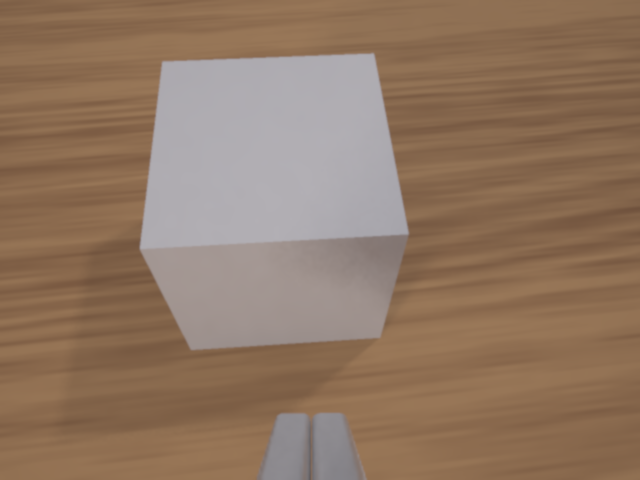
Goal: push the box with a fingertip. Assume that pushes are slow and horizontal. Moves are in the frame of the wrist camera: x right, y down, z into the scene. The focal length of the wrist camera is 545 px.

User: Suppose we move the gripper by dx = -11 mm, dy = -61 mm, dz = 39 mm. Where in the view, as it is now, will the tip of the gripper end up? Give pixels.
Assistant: [273, 176]

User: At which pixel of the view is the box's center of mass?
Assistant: [278, 208]

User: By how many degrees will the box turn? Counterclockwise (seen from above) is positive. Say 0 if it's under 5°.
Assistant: 0

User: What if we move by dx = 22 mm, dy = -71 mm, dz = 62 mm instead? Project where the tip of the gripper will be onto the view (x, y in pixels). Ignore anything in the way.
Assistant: [382, 153]

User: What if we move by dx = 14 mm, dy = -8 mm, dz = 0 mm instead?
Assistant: [377, 417]
